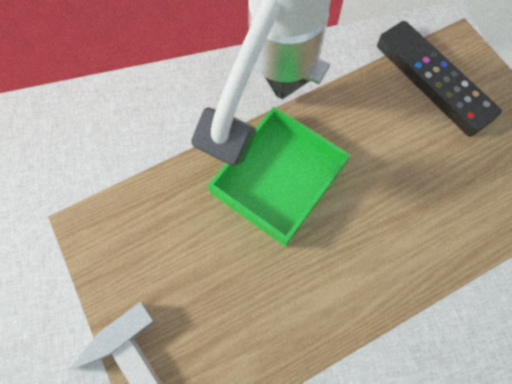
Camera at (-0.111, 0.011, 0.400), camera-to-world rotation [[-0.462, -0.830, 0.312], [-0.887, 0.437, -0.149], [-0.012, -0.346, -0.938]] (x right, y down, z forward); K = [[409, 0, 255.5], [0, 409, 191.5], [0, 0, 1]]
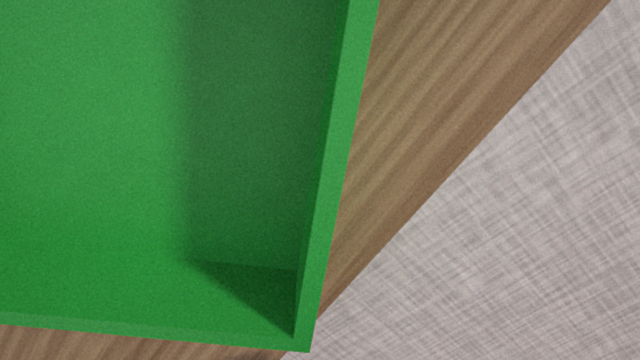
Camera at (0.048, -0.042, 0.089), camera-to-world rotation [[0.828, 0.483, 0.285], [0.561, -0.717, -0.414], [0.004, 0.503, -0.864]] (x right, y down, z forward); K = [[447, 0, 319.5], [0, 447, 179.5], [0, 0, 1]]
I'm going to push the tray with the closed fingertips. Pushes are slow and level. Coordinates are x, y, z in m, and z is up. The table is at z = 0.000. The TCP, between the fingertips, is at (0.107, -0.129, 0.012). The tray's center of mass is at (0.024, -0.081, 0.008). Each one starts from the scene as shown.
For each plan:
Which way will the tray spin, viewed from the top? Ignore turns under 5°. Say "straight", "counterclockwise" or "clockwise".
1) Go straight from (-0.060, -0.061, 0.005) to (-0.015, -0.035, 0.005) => clockwise
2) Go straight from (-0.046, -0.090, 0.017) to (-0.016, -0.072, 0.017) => clockwise
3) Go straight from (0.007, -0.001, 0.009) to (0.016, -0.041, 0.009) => straight
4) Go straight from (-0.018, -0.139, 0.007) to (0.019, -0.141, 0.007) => counterclockwise
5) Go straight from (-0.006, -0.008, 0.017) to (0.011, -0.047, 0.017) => straight
